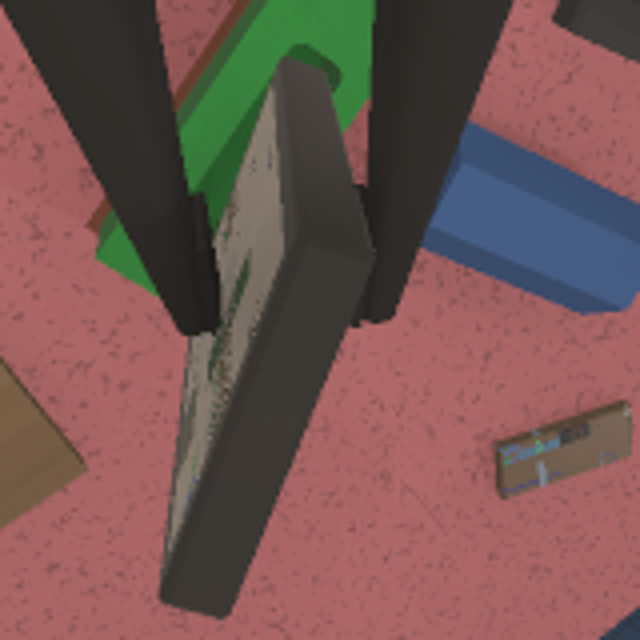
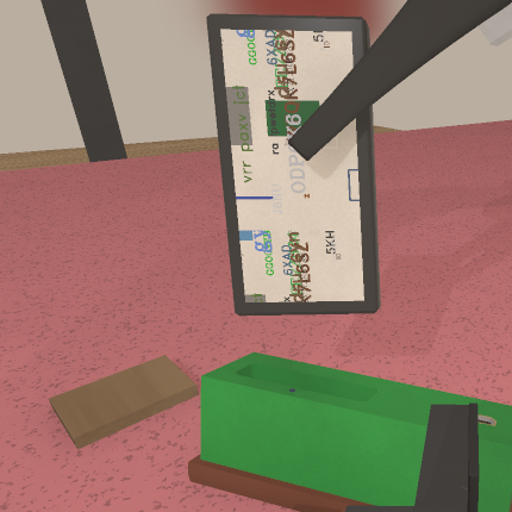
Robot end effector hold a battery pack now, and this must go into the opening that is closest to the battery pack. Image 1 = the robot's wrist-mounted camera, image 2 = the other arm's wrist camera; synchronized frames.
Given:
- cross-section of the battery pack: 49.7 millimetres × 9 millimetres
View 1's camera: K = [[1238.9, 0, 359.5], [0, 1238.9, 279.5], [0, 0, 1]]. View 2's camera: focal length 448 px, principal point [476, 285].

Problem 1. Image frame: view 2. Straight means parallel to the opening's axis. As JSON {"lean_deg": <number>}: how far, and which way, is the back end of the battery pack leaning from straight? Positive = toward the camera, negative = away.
{"lean_deg": -4}
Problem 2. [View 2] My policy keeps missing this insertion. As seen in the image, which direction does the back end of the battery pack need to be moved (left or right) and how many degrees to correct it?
Right, 6 degrees
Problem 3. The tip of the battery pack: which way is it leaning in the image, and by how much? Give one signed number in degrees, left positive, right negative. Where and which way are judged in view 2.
-6°
